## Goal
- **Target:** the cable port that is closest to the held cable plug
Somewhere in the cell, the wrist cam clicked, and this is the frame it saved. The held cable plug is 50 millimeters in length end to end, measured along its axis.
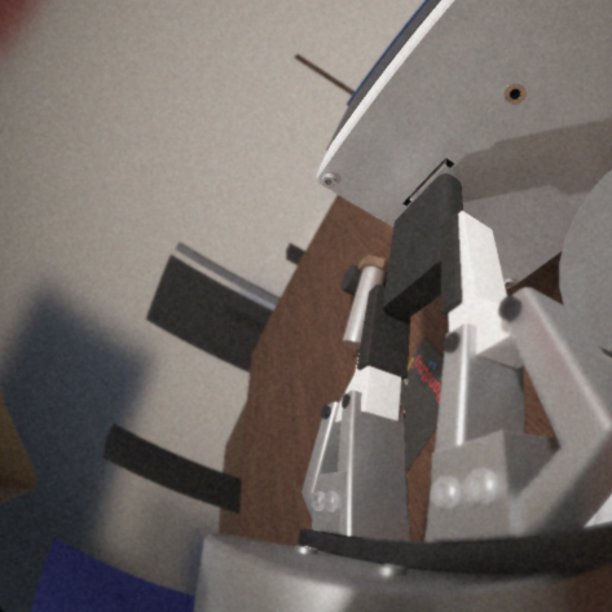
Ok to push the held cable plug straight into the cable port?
Yes. It's lined up and straight, so guide it straight in.
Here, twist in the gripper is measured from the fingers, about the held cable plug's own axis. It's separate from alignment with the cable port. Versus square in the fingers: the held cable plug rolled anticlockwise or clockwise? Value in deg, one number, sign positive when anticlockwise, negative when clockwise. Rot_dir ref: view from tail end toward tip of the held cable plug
0
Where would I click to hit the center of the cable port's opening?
(427, 184)
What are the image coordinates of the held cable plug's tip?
(427, 191)
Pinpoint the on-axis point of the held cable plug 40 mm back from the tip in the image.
(423, 268)
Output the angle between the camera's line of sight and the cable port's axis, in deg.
36 deg
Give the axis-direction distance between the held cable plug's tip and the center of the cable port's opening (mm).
5.0 mm
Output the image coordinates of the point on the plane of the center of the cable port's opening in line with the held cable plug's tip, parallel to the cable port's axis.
(427, 184)
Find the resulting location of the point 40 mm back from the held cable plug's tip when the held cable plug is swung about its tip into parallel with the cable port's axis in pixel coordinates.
(423, 268)
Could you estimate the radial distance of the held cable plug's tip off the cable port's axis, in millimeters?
0.0 mm
